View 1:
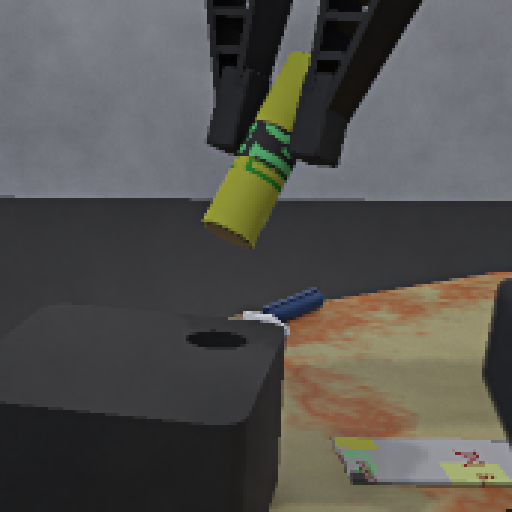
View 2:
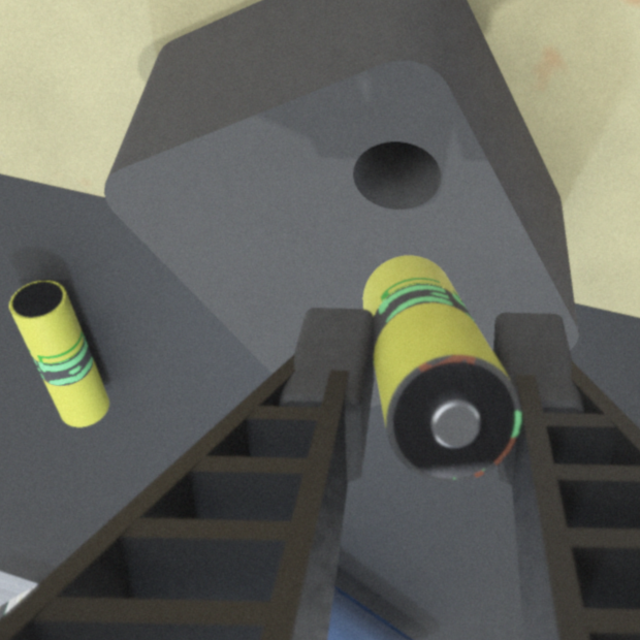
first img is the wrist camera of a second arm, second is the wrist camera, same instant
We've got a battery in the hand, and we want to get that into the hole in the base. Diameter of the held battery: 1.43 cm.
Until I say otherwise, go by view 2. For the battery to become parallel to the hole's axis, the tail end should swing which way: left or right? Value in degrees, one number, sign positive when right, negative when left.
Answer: -6
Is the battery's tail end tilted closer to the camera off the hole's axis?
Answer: yes
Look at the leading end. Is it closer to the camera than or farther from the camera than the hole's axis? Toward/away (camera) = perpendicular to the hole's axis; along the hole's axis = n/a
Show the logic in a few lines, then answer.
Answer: View 2: leading end at (408, 299), hole at (397, 176)
View 1: leading end at (226, 235), hole at (216, 340)
Let g be the gap along the axis, d the offset away from view 2's camera, and s the offset to the right in view 2
s ≈ 2.9 mm
In view 2 it looks 19.1 mm out along the axis: 0.64 g + 0.76 d - 0.01 s = 19.1
In view 1 it looks 26.1 mm out along the axis: 0.96 g - 0.22 d - 0.17 s = 26.1
Solving: g = 28.1 mm, d = 1.5 mm
Final answer: farther
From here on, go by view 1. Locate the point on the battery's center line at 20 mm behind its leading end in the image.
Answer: (262, 166)
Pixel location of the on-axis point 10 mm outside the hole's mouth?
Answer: (218, 302)
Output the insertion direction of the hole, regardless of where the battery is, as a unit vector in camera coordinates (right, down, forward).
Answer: [-0.03, 0.98, 0.20]
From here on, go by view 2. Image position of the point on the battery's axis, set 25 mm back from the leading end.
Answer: (426, 347)
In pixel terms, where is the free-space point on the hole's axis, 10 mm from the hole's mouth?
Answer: (394, 214)
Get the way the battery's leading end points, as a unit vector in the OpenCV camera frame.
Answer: [-0.14, -0.24, 0.96]
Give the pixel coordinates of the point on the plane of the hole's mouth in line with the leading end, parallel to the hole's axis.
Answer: (413, 183)
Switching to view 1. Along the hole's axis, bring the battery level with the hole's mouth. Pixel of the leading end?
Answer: (222, 343)
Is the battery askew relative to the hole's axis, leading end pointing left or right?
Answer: left
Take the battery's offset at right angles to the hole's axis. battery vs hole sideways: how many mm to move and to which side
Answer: 1.5 mm, left
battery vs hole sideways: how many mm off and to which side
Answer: 1.5 mm, right
